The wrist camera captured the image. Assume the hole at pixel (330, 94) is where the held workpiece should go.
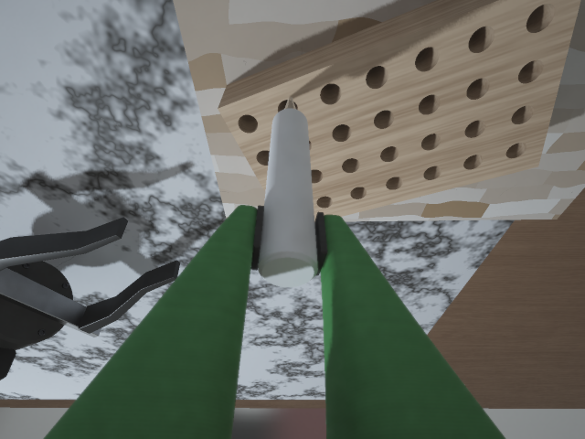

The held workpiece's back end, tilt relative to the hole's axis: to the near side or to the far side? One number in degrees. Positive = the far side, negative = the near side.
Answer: 0

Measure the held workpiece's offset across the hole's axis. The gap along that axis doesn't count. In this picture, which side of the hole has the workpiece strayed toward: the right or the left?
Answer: It has strayed toward the left.
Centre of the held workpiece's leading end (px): (290, 98)
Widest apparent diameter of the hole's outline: 22 px
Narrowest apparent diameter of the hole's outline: 20 px
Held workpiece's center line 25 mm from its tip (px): (290, 124)
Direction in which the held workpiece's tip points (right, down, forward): [0.00, -0.72, 0.70]
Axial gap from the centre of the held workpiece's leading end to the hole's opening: 0.2 mm
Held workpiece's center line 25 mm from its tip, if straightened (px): (290, 124)
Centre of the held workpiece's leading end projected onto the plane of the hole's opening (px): (290, 97)
